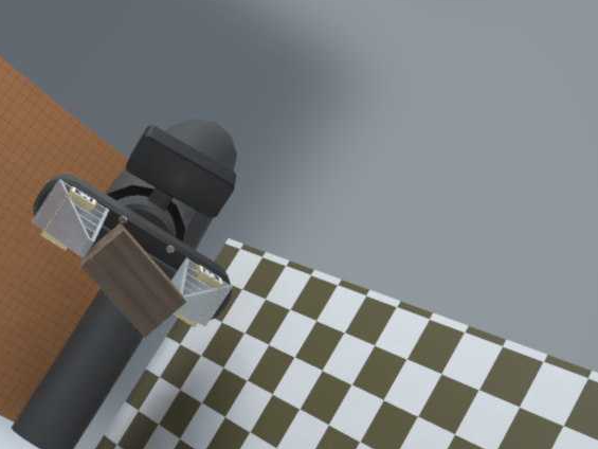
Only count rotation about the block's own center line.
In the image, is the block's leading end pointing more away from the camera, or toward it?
toward

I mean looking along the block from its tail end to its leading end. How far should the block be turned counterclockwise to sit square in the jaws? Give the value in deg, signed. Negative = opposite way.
-17

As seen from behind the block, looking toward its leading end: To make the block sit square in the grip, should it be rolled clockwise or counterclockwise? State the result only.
clockwise

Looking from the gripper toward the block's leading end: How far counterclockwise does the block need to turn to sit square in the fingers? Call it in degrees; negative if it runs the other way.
-17
